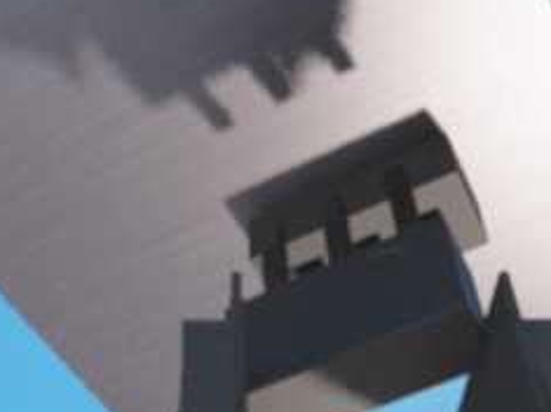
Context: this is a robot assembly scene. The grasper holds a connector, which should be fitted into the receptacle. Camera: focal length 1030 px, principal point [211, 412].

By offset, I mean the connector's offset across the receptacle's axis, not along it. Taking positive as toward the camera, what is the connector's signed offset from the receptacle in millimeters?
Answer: +12.4 mm

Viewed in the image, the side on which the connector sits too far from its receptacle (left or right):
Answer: Left

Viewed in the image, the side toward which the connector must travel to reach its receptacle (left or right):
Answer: Right
